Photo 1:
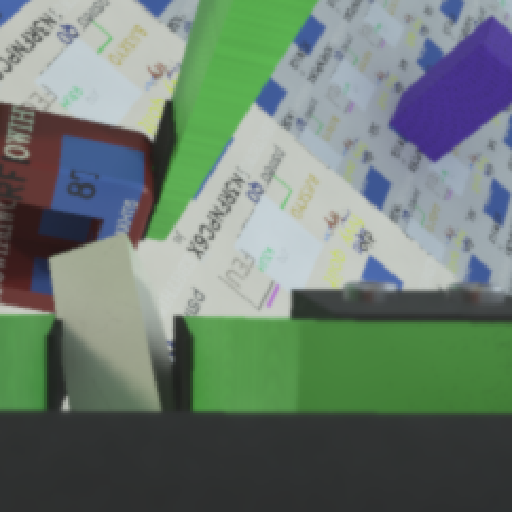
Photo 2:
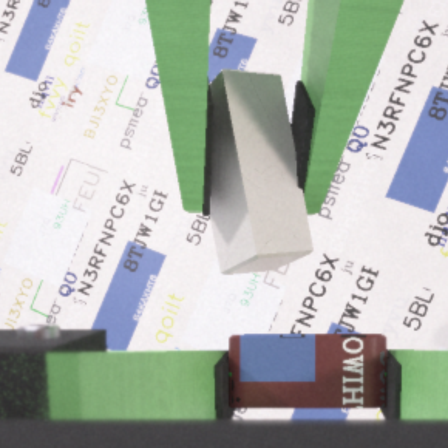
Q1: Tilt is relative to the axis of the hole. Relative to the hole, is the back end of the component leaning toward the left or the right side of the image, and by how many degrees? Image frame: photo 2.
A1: Toward the left side, 10 degrees
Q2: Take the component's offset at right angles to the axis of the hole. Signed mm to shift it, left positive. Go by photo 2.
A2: -12.2 mm
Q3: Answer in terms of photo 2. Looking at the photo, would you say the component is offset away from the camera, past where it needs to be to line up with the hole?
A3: No
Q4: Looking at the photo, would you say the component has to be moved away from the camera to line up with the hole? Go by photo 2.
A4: Yes
